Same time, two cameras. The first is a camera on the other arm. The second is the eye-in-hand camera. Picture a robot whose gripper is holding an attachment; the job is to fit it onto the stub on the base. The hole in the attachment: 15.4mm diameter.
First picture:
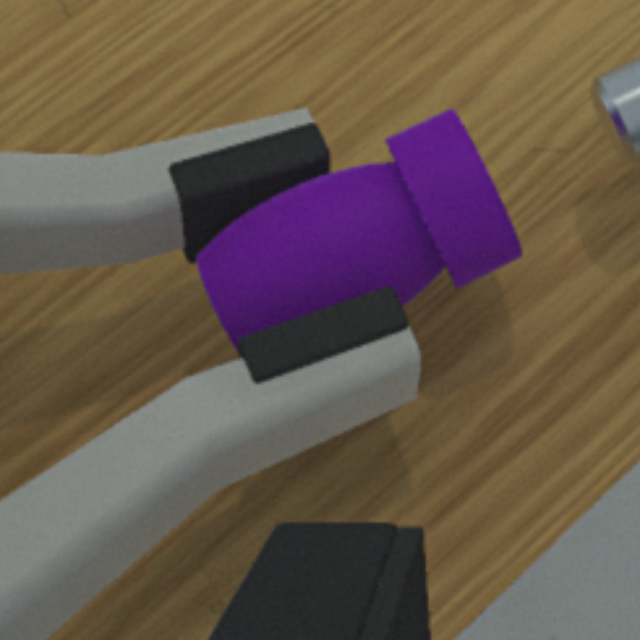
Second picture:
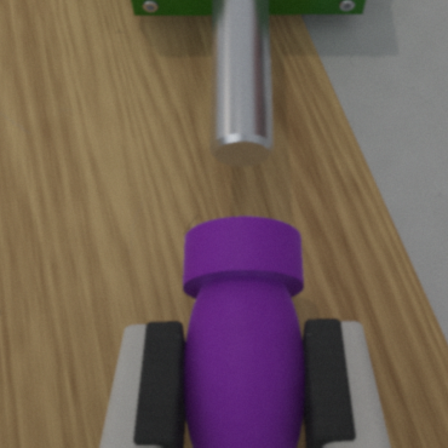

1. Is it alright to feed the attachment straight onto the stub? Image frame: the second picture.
Yes. It's lined up and straight, so guide it straight on.
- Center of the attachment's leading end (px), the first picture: (487, 182)
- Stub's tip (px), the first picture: (607, 124)
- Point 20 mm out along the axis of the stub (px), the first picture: (482, 184)
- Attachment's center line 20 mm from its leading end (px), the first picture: (357, 245)
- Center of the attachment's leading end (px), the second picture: (242, 238)
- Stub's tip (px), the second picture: (242, 154)
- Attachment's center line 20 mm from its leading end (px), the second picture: (243, 340)
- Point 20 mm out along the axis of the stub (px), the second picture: (243, 241)
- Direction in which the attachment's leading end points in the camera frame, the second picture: [-0.02, -0.86, 0.52]
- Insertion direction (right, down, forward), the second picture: [-0.02, -0.86, 0.52]
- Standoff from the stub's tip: 19.2 mm
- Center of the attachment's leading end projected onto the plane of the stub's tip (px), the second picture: (242, 154)
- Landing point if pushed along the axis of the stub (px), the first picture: (607, 124)

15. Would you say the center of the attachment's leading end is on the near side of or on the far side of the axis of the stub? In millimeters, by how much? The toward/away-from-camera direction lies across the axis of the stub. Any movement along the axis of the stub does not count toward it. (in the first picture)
0.0 mm
